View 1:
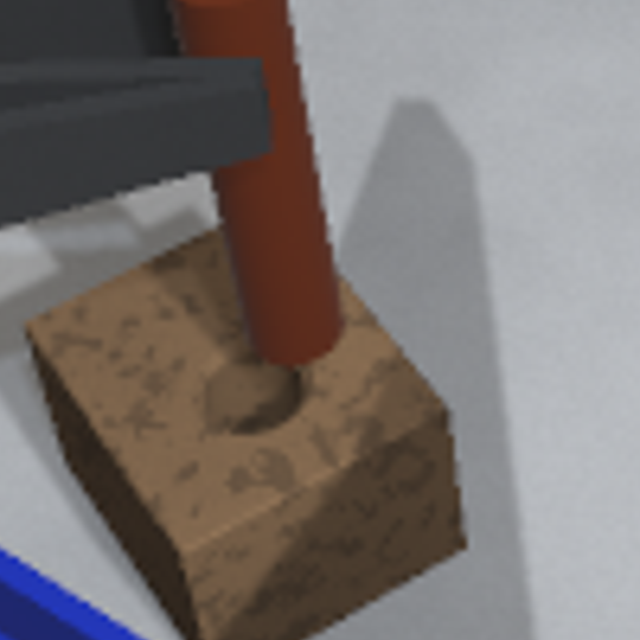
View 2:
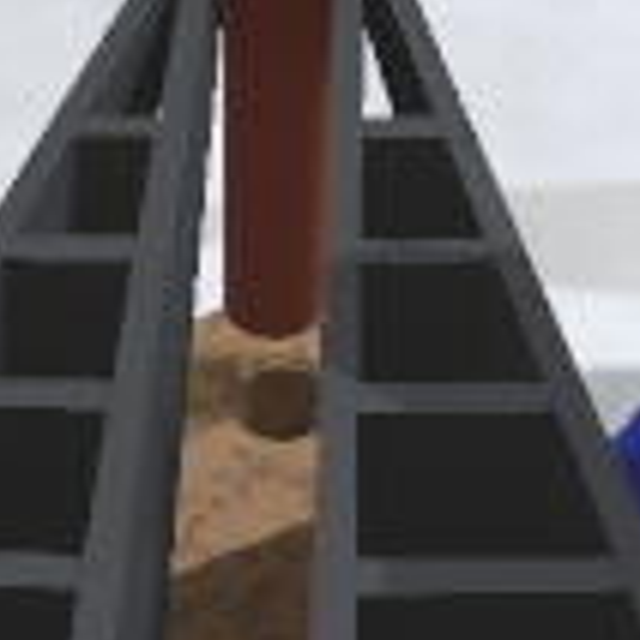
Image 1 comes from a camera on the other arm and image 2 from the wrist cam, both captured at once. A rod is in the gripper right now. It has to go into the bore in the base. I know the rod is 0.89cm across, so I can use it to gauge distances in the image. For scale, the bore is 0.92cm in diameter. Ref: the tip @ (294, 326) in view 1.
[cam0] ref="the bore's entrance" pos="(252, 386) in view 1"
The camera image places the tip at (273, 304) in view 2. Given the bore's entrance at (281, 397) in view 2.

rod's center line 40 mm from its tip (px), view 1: (233, 20)
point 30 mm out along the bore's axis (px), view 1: (204, 162)
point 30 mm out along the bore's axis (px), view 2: (268, 142)
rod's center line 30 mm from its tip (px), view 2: (278, 35)
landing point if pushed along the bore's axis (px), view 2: (276, 359)
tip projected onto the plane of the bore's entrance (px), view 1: (304, 375)

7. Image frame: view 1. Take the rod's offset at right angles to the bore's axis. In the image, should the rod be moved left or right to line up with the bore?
Left

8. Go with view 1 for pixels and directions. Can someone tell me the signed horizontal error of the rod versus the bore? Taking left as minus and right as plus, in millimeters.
+4.8 mm

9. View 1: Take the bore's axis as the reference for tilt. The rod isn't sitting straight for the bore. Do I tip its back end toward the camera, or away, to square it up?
Away

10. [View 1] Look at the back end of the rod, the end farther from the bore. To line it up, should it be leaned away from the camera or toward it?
Away
